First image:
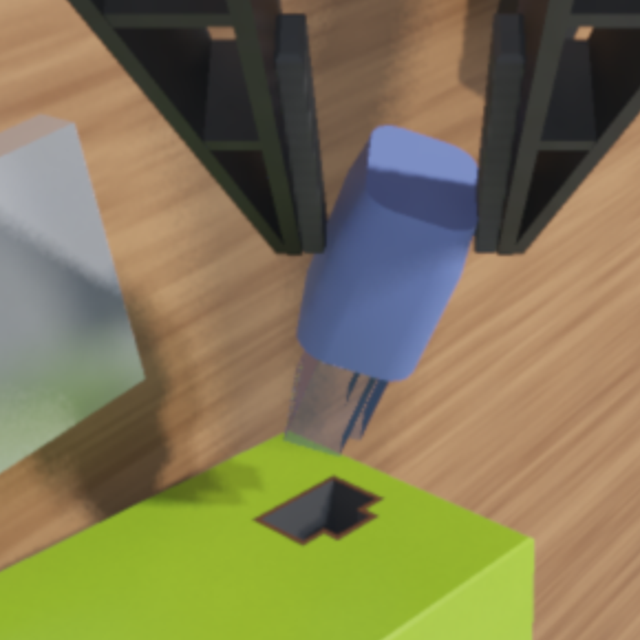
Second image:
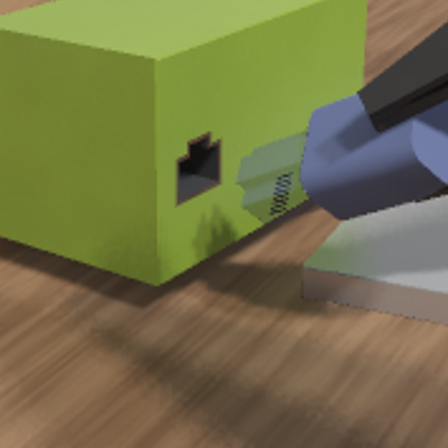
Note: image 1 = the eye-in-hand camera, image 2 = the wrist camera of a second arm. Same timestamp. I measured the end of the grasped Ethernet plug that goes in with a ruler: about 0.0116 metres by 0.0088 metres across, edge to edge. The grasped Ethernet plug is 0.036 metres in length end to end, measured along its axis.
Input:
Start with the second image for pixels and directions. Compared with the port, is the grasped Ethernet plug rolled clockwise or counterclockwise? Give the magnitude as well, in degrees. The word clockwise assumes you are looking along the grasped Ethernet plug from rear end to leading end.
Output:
counterclockwise, 42°

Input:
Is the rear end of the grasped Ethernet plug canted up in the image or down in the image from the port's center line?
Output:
up

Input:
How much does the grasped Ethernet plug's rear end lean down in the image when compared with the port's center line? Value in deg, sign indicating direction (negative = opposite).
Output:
-24

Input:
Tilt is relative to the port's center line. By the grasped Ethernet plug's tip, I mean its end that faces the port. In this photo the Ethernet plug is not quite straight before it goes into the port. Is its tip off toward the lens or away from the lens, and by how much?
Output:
Away from the lens, 13°

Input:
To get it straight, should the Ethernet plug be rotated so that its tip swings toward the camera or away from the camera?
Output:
Toward the camera
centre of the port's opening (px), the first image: [319, 509]
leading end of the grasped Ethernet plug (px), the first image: [316, 413]
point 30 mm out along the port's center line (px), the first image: [310, 272]
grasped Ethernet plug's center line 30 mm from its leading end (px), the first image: [404, 218]
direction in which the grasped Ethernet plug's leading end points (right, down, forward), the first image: [-0.34, 0.75, 0.56]
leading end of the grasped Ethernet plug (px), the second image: [258, 187]
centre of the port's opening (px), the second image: [198, 172]
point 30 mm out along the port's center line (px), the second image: [350, 209]
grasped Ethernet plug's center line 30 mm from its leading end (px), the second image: [406, 140]
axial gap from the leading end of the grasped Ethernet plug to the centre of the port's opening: 12.5 mm
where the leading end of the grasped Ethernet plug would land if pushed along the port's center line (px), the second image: [198, 172]
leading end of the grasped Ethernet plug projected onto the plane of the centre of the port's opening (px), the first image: [319, 508]

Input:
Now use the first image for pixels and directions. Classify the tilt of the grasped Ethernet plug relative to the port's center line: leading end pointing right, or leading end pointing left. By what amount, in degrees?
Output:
left, 19°

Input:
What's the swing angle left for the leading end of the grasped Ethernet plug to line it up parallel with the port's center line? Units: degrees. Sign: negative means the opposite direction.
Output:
-19
